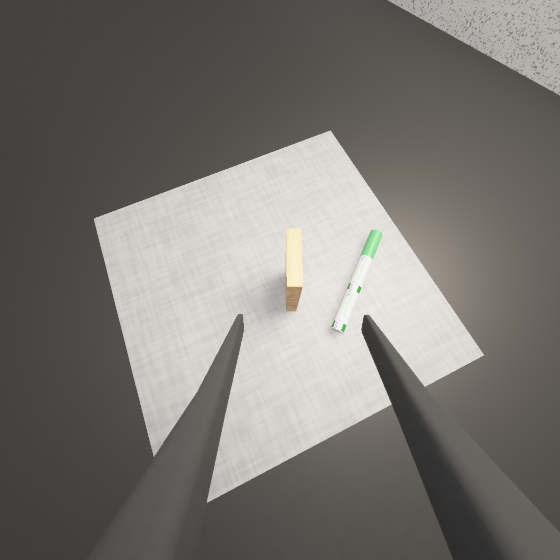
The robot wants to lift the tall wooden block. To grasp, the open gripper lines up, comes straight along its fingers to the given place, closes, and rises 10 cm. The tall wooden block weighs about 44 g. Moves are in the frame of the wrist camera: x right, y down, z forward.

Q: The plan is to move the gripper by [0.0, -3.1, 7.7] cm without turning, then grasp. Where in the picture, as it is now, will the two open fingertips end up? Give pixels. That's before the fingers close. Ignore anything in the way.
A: [257, 270] and [332, 270]

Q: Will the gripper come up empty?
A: No
